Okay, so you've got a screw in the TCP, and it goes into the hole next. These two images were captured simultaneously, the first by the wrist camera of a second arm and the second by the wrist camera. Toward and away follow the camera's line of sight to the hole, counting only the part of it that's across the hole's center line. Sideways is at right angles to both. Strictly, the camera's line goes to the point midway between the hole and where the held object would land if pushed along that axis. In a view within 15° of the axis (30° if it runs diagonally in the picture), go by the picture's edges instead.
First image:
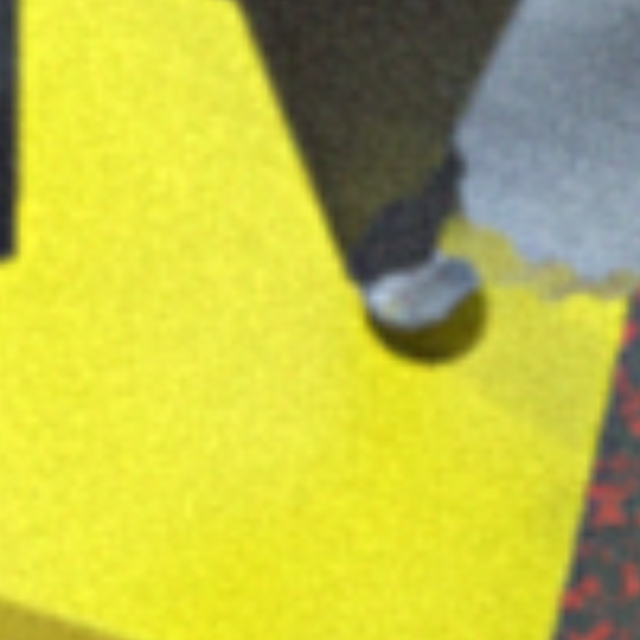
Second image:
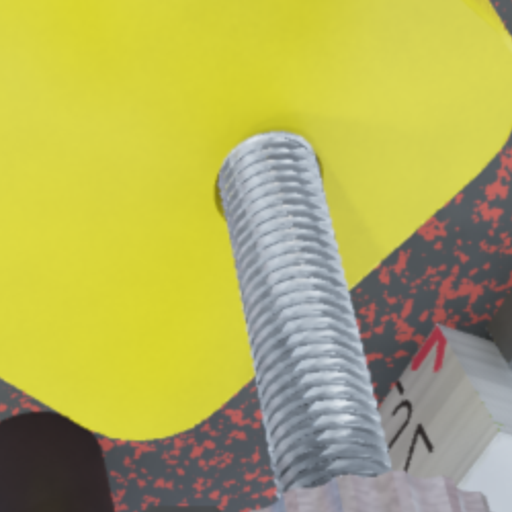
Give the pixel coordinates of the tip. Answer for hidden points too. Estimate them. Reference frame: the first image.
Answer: (404, 271)

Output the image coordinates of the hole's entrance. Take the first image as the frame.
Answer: (425, 306)

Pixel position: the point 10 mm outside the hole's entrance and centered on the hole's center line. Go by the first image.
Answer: (441, 263)

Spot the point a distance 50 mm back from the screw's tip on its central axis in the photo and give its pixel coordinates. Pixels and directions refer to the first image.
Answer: (568, 123)

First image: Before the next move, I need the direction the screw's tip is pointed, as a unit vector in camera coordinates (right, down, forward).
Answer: [-0.04, 0.32, 0.95]

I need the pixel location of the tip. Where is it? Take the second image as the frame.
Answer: (266, 167)

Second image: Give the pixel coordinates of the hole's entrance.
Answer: (268, 186)

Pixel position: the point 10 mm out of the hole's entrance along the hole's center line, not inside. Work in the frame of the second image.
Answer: (284, 239)

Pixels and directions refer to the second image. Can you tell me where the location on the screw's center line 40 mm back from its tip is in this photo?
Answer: (335, 487)

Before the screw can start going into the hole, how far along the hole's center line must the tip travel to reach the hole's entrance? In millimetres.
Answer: 1.7 mm

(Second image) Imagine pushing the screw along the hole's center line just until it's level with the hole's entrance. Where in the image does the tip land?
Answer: (263, 158)

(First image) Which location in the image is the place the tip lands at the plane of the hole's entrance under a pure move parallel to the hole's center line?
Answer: (401, 278)

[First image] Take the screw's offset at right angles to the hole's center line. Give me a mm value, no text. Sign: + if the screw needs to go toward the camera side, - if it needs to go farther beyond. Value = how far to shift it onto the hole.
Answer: 1.8

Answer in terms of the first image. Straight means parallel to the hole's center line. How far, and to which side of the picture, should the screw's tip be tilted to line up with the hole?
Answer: 8° to the right

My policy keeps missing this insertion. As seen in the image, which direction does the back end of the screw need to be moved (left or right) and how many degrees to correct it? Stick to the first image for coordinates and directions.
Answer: Left, 8 degrees

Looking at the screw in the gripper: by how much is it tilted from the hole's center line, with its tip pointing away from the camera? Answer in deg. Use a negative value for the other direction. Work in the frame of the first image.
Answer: 8

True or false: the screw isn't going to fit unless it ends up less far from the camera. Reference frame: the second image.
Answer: False

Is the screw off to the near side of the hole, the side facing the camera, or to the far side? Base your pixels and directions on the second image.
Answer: near
